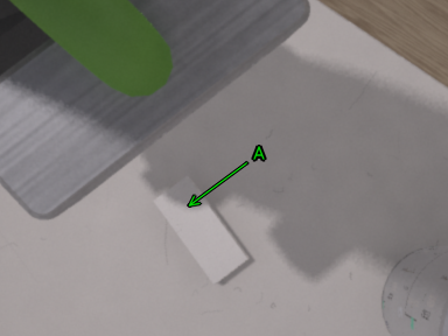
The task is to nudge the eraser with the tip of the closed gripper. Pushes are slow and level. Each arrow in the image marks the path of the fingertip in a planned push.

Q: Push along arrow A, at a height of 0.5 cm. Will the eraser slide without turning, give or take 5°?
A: No.
